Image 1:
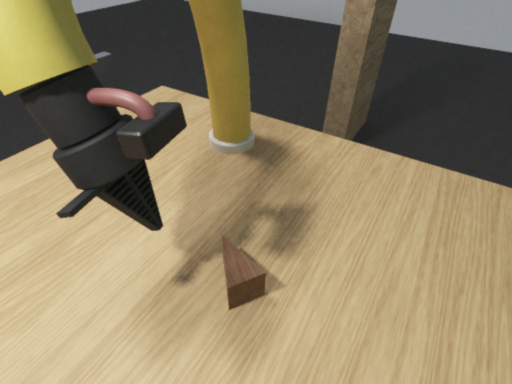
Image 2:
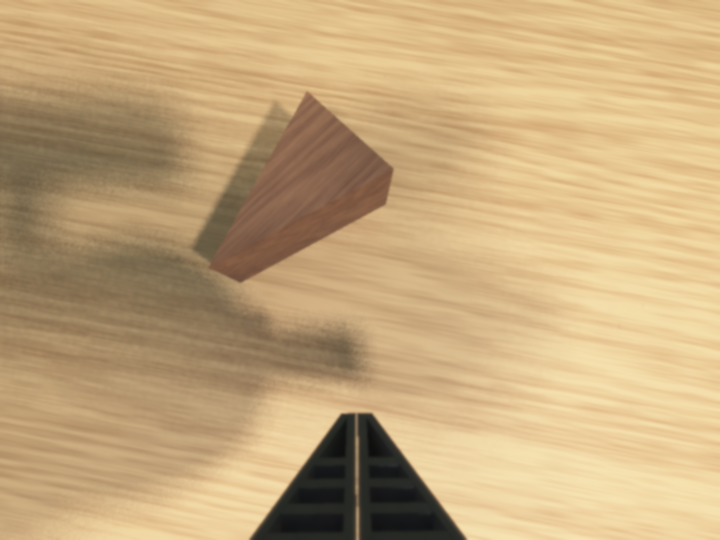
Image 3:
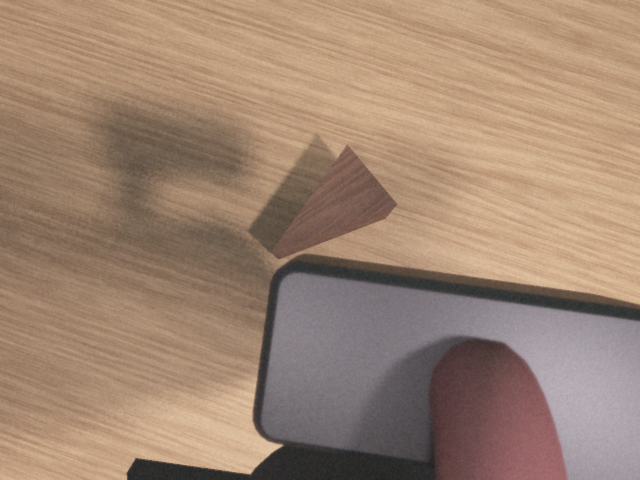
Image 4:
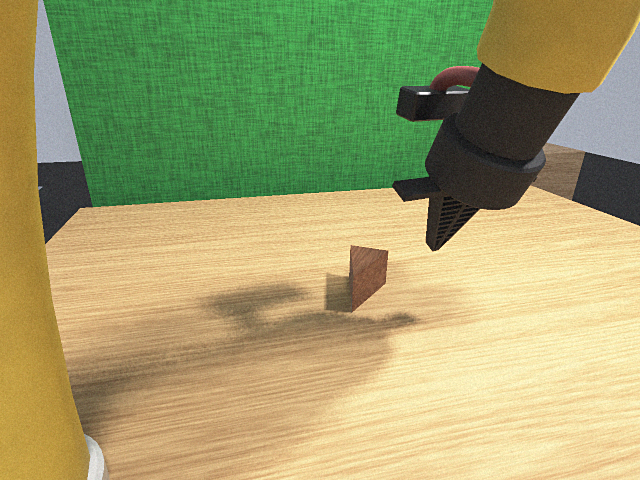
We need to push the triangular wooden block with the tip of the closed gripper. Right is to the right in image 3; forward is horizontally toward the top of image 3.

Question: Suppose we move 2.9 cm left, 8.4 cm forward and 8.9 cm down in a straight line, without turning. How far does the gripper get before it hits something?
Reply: About 9.0 cm
